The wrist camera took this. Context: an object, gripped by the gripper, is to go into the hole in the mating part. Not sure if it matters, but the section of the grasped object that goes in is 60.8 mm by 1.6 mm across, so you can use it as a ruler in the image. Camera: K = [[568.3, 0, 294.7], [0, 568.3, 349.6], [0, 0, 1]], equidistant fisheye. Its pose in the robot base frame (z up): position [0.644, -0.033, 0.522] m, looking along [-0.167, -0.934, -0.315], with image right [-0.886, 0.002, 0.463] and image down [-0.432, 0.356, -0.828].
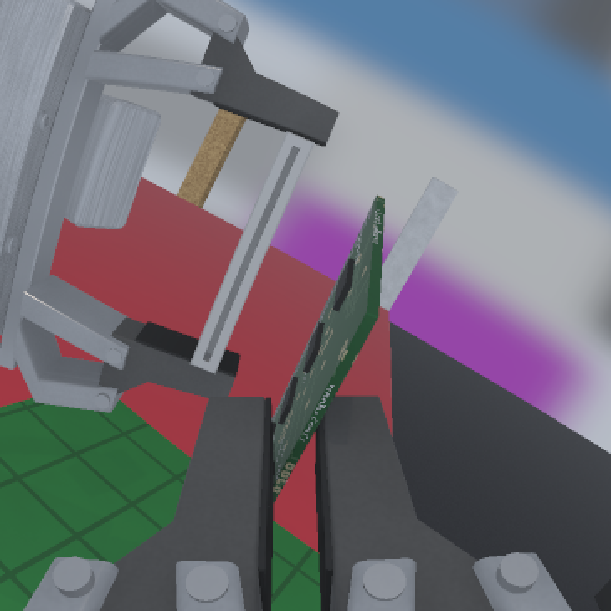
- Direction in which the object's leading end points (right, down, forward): [0.15, -0.61, 0.77]
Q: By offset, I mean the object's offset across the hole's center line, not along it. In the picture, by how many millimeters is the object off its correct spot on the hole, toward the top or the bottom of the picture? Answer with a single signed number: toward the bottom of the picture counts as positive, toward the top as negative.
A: +7.1 mm
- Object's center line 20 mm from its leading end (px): [305, 394]
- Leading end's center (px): [319, 326]
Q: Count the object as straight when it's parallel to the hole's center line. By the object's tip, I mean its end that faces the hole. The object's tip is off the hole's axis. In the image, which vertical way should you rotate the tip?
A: Down
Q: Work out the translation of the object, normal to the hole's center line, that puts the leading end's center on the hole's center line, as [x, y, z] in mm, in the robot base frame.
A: [17.9, 0.0, -1.4]
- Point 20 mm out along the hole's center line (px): [241, 275]
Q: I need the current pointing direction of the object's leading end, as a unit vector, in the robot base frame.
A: [0.00, -0.94, 0.34]
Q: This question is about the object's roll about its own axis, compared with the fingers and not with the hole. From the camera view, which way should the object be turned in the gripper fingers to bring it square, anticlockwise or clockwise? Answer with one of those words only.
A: anticlockwise
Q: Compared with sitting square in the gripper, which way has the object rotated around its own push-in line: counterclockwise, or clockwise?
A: It has rotated clockwise, by 19.4 degrees.
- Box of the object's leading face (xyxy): [271, 199, 383, 420]
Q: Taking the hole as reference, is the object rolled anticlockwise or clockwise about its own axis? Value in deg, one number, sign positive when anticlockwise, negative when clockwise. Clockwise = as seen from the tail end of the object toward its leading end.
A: 3.2
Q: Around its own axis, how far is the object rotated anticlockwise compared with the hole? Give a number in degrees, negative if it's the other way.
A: 3.2
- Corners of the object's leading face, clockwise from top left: [374, 199], [383, 202], [278, 420], [271, 418]
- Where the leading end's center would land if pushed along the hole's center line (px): [313, 284]
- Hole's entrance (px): [248, 258]
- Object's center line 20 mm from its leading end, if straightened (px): [325, 363]
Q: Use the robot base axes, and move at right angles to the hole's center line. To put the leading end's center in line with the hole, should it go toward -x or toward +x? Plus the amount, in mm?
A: 17.9 mm +x
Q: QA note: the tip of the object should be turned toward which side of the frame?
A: Left
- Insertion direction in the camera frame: [-0.01, -0.35, 0.94]
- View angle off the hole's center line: 12.0°
